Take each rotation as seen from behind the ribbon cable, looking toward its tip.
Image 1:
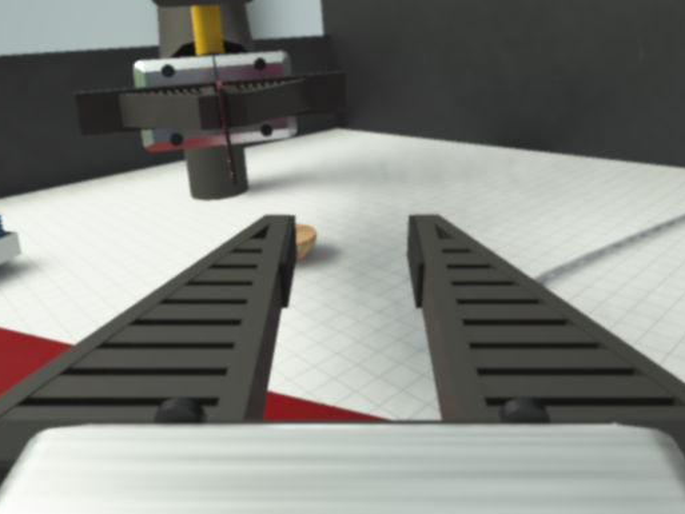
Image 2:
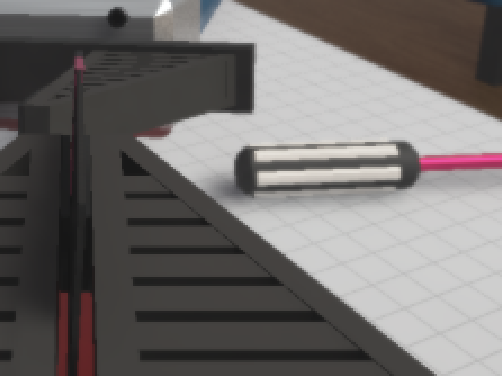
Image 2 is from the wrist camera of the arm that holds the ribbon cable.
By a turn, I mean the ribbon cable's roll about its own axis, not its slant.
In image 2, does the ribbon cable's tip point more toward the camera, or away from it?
Away
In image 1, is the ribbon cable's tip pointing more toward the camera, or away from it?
Toward
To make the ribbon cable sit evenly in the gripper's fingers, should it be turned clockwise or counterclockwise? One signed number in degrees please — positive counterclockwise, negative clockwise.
+3
